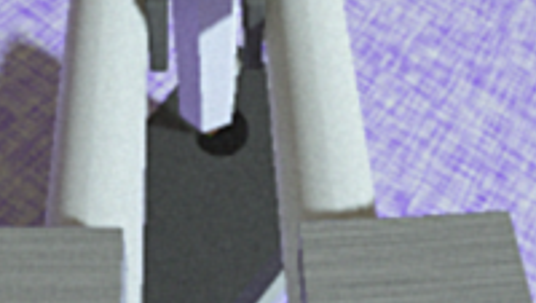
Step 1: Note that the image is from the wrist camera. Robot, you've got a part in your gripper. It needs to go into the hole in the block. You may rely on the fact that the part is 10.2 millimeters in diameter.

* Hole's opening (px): x=221, y=130
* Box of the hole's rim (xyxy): [193, 104, 249, 157]
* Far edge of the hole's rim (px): x=220, y=104
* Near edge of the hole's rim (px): x=221, y=157
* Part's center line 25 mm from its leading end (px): x=206, y=88
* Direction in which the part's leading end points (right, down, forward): [0.00, 0.51, 0.86]
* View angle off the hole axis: 18°
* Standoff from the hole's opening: 5 mm
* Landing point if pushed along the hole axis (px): x=208, y=140
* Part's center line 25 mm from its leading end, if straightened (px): x=206, y=88
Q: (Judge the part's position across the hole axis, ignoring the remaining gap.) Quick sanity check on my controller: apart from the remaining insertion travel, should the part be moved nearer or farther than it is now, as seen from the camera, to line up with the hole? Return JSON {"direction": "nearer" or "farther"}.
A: {"direction": "farther"}
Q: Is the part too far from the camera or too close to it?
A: Too close to the camera, by 2 mm.
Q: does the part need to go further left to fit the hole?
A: no
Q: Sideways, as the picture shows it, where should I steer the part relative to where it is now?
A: Further right
